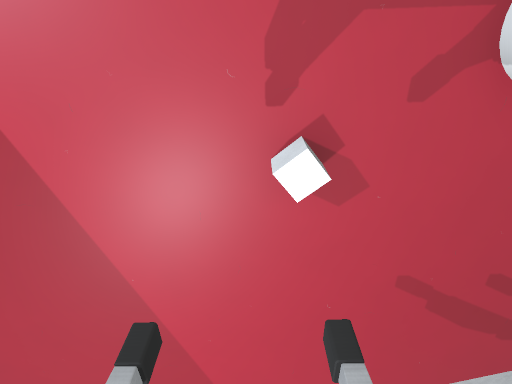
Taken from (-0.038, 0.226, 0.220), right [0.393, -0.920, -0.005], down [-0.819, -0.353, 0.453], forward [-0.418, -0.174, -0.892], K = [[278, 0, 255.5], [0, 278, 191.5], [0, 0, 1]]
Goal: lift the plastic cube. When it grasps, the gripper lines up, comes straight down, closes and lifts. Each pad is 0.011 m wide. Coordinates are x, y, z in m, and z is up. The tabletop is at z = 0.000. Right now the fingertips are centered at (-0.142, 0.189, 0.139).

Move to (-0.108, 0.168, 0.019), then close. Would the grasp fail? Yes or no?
No

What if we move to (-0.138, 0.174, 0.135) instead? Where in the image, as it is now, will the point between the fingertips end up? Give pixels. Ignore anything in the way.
(276, 327)

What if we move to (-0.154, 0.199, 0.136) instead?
(213, 335)

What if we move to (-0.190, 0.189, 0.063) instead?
(222, 280)

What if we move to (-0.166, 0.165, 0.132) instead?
(269, 361)

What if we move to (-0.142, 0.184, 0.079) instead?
(254, 248)

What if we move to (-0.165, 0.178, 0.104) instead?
(248, 308)

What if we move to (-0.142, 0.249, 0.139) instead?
(103, 291)

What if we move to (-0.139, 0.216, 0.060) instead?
(212, 213)
